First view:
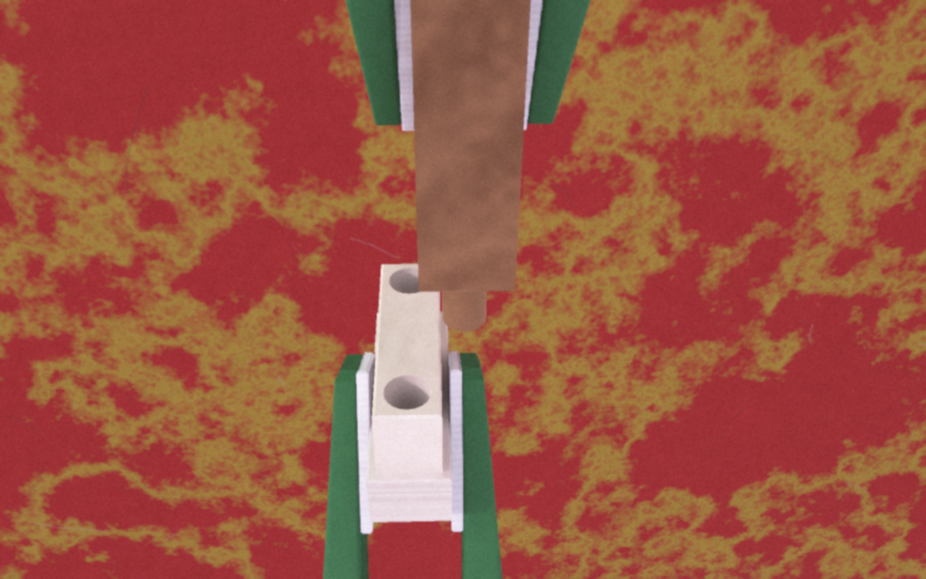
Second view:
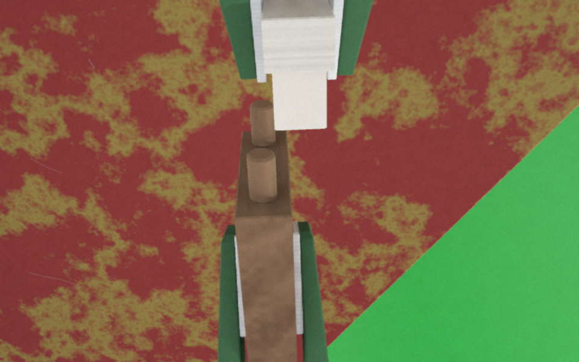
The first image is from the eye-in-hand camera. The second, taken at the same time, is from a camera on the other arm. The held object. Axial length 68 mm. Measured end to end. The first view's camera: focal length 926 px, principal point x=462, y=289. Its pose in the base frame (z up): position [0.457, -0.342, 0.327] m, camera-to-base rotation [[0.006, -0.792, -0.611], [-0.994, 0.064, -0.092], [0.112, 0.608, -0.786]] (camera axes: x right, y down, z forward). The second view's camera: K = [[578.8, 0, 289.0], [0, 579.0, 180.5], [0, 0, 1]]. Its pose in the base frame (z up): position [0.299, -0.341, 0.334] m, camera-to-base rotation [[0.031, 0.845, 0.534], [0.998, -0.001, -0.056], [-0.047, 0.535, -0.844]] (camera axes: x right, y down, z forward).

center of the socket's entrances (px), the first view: x=408, y=332
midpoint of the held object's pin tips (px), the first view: x=461, y=264
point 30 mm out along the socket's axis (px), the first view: x=403, y=182
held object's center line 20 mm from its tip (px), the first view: x=462, y=161
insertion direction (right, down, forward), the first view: [-0.01, 0.78, 0.62]
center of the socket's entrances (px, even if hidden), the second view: x=296, y=93
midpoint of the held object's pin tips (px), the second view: x=261, y=126
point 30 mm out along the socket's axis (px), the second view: x=299, y=198
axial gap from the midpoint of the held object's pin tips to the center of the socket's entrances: 10.7 mm
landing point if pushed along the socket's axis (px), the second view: x=258, y=87
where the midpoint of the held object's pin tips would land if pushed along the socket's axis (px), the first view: x=461, y=313
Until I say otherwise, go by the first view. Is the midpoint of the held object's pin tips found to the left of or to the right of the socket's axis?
right
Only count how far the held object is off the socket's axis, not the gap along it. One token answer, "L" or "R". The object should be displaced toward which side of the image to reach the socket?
L
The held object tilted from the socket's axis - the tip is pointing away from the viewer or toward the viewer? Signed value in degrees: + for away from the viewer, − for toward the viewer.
0
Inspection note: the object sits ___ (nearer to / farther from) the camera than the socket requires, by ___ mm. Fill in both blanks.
Farther from, 4.8 mm
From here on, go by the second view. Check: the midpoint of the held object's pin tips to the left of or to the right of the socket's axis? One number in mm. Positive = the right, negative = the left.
-9.1
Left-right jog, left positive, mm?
-9.1 mm
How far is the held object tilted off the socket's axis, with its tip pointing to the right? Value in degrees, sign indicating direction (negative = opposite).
0
